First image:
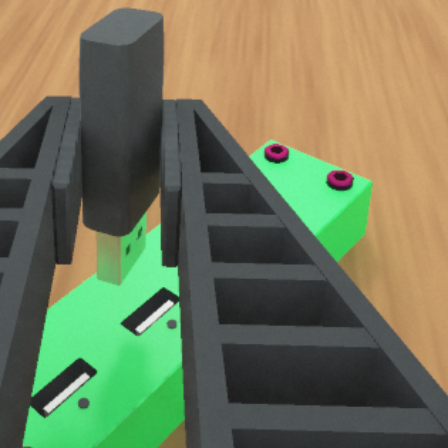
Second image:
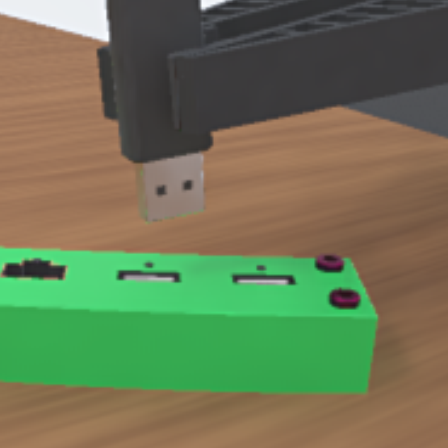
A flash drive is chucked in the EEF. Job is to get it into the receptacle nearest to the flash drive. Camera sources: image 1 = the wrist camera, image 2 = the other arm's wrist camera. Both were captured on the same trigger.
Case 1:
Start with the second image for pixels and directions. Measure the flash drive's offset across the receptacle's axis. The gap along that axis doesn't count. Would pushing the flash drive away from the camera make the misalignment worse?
No
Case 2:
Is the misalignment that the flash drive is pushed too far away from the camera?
No
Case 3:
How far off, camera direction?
2 mm too close to the camera.
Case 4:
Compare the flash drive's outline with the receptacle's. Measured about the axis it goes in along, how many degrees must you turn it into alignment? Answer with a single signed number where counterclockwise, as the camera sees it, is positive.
-20.9 degrees
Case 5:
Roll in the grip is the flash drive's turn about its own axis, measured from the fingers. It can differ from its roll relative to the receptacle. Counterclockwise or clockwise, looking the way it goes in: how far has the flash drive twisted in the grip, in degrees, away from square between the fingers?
clockwise, 21.8 degrees
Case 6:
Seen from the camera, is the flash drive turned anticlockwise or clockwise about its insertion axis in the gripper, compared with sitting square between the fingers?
Clockwise
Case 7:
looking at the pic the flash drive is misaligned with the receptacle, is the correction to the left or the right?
to the left
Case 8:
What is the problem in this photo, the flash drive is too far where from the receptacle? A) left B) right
B
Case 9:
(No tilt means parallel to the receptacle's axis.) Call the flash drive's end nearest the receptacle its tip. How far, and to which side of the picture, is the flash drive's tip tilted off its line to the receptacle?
6.7° to the right
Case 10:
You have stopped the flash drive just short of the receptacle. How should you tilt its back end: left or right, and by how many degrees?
Right, 6.7°
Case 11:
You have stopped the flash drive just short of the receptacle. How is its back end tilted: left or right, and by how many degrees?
Left, 6.7°
